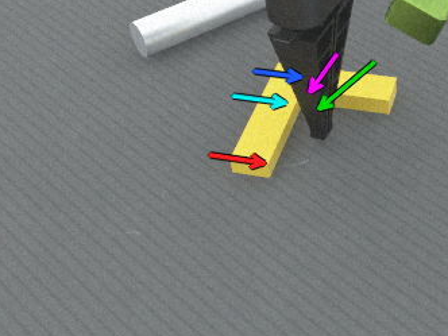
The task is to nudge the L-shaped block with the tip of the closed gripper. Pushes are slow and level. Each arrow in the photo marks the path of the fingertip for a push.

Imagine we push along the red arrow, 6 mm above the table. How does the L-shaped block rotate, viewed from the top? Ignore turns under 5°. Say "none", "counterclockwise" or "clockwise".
counterclockwise

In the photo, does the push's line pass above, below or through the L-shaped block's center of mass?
Below it

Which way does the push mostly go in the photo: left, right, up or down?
right

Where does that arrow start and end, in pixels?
From (210, 155) to (263, 163)
